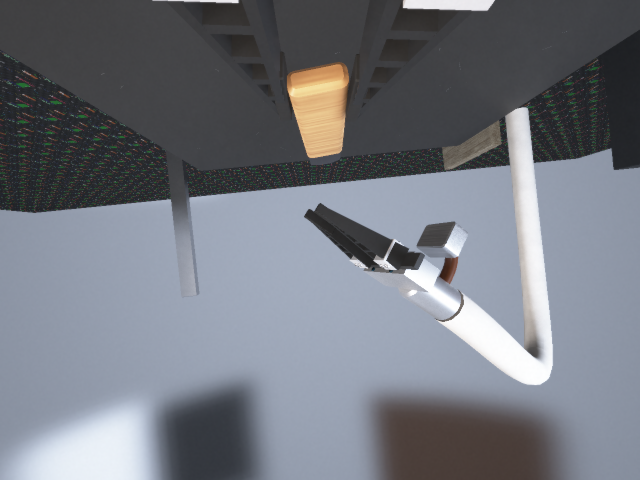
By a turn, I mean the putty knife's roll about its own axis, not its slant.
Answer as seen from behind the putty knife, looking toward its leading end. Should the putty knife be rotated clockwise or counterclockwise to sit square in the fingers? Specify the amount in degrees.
clockwise, 11 degrees
